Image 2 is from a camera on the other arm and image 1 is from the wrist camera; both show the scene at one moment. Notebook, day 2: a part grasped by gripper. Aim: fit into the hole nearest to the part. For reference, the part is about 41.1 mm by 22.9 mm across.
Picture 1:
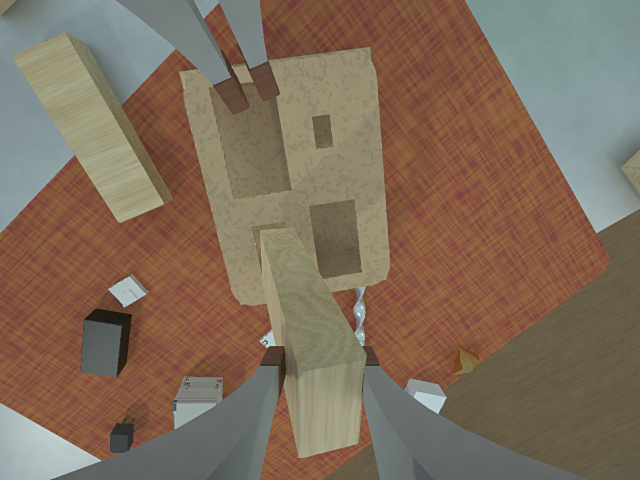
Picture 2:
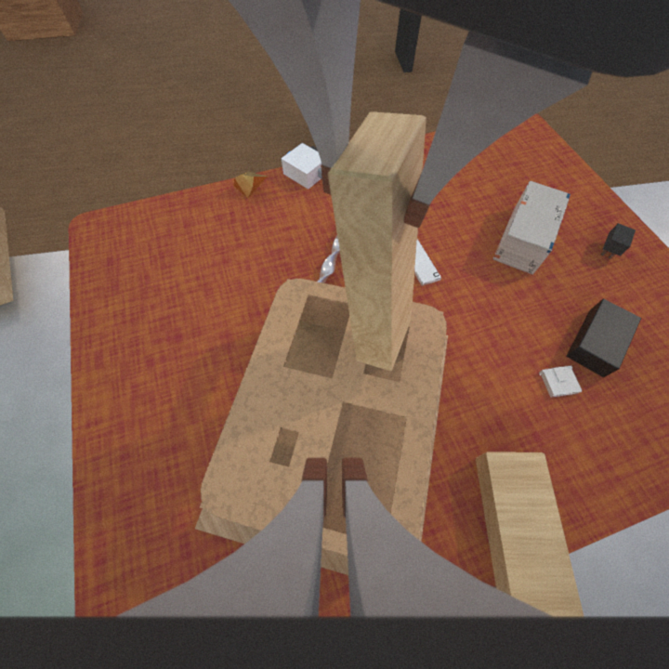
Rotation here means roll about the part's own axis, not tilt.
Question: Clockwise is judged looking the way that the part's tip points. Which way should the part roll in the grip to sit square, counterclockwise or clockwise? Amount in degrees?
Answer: Counterclockwise, 1°
